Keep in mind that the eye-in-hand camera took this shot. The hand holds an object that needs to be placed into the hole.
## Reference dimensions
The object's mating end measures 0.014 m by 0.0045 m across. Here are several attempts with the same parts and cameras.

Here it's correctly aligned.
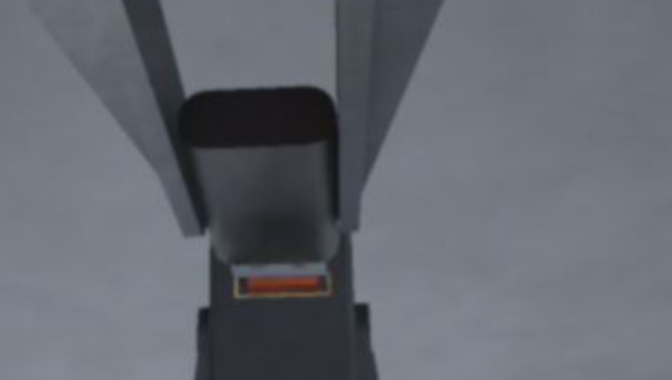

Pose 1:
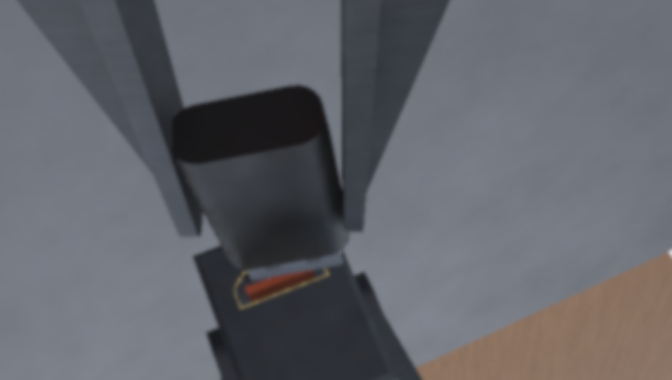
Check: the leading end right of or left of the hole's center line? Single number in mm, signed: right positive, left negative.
3.2

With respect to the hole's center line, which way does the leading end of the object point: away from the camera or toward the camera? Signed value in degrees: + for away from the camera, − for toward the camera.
0

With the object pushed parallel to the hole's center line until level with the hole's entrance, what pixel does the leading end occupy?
(298, 275)

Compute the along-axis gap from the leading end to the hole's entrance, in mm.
7.4 mm

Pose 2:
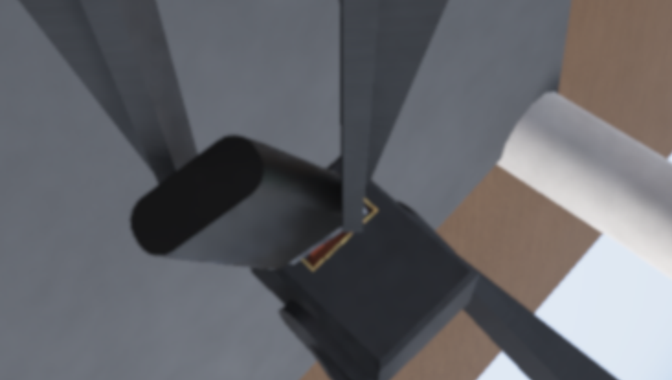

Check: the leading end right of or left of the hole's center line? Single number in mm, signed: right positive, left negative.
-1.6

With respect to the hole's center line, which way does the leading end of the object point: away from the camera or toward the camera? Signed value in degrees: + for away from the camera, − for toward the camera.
17

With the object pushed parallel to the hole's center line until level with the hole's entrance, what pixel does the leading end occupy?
(324, 256)

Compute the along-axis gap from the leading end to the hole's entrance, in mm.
12.9 mm

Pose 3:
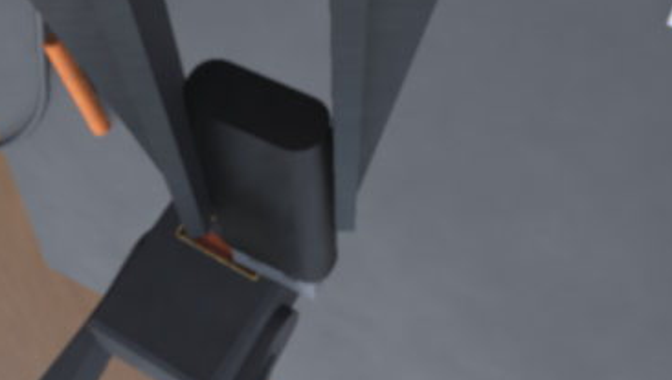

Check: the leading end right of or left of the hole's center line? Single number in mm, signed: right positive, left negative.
7.8

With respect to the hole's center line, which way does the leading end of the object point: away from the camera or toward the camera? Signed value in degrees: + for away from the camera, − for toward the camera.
-3

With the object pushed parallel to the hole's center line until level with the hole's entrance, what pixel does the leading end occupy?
(282, 274)

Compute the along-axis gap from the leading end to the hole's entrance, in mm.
2.3 mm

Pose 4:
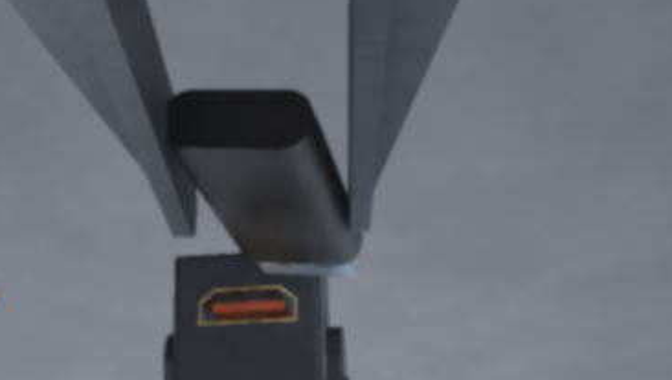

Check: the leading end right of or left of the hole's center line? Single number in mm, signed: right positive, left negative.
11.6

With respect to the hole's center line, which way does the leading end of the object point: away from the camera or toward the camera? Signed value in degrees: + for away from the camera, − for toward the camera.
-2

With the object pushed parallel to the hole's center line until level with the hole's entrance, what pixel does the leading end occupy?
(313, 266)

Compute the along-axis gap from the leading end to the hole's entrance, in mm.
2.1 mm

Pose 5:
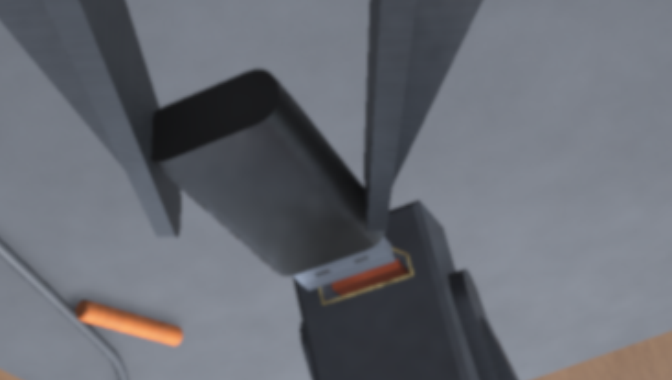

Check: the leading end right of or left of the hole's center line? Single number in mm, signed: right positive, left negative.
-0.2

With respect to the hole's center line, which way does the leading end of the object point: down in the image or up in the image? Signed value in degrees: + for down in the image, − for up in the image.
6

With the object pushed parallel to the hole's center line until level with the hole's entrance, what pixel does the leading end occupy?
(362, 274)

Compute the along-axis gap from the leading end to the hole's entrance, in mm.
6.3 mm

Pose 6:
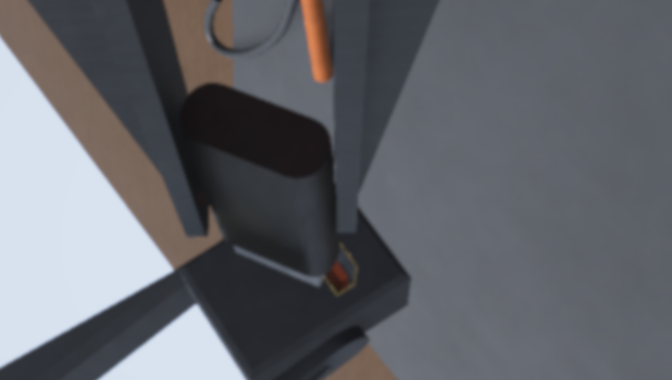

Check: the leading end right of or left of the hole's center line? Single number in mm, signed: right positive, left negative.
-6.8

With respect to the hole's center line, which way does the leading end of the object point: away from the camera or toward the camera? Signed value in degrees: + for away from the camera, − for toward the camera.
2

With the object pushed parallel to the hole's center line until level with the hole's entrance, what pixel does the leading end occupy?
(288, 282)

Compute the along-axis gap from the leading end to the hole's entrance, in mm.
12.0 mm

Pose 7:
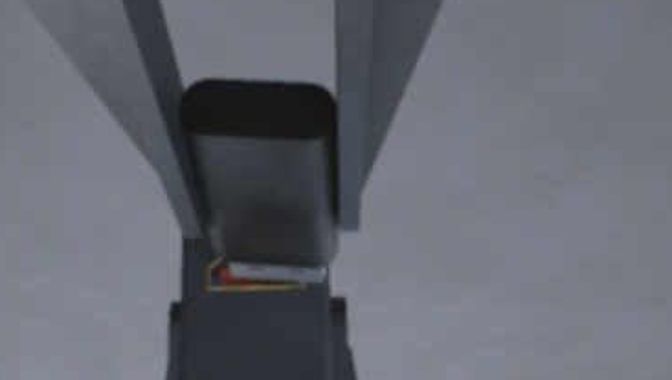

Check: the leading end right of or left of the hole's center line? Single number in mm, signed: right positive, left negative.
3.6

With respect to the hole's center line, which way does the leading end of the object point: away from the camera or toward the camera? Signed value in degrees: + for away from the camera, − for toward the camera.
-1

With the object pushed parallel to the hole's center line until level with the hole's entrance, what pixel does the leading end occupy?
(279, 270)

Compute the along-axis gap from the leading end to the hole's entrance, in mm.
1.7 mm
